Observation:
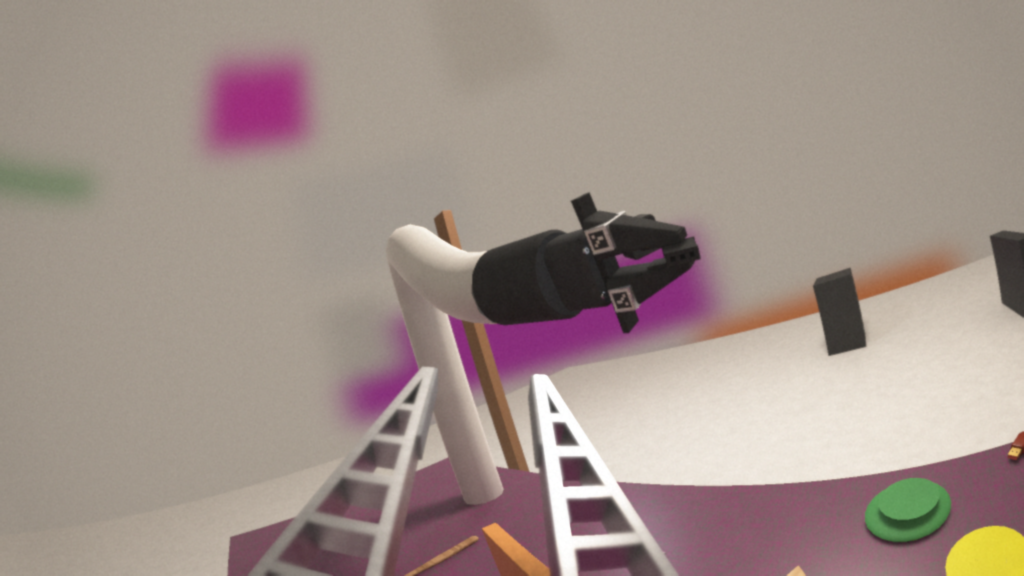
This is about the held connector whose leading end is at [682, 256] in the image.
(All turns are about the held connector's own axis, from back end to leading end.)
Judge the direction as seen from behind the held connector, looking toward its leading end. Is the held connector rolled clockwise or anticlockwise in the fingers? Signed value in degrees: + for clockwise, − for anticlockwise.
-5.5

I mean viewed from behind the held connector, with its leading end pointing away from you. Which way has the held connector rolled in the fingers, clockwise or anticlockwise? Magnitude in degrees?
Anticlockwise, 5.5°

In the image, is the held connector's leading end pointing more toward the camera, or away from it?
Toward
